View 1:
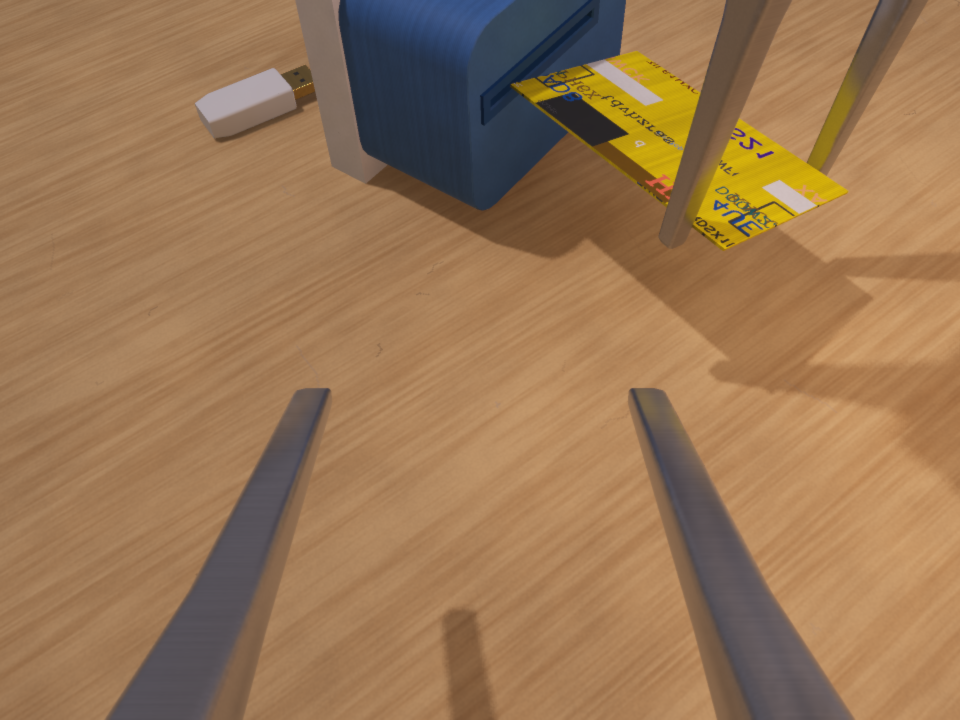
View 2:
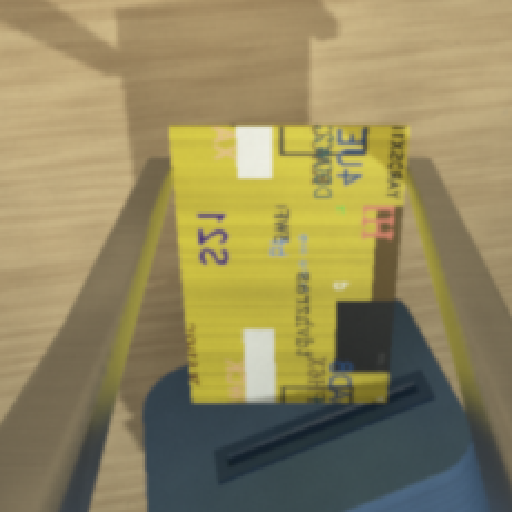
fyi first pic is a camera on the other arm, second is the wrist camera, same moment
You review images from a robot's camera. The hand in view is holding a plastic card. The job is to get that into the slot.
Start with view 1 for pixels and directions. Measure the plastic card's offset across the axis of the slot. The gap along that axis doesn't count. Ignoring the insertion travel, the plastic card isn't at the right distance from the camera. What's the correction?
Bring it closer to the camera.
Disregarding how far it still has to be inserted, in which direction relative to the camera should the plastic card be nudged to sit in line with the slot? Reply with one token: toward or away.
toward
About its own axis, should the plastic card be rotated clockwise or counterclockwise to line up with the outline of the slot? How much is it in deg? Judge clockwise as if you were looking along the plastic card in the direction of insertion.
Counterclockwise, 12.5°
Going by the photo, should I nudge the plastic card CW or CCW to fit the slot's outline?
Nudge it 12.5° CCW.
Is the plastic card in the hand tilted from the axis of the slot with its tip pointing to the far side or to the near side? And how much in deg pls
Far side, 13.0°
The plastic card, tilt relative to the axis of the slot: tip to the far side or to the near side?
Far side
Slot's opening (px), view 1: (544, 57)
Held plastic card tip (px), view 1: (576, 67)
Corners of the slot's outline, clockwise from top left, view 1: (491, 100), (593, 9), (592, 17), (491, 108)
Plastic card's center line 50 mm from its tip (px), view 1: (691, 149)
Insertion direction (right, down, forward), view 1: [-0.80, -0.47, 0.37]
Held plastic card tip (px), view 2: (289, 402)
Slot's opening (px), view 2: (322, 423)
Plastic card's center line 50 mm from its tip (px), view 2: (289, 256)
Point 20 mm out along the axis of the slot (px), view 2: (303, 376)
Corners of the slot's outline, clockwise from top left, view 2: (227, 456), (413, 383), (417, 390), (229, 465)
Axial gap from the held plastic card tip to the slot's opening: 7.6 mm
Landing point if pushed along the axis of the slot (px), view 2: (296, 419)
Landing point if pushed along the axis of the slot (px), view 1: (555, 59)
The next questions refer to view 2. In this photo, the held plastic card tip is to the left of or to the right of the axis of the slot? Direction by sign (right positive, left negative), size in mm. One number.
-6.2
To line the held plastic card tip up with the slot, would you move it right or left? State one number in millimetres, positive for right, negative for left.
6.2
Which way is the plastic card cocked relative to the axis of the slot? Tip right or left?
Left
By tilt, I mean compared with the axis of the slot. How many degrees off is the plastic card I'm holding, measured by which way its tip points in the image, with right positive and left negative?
-16.4°
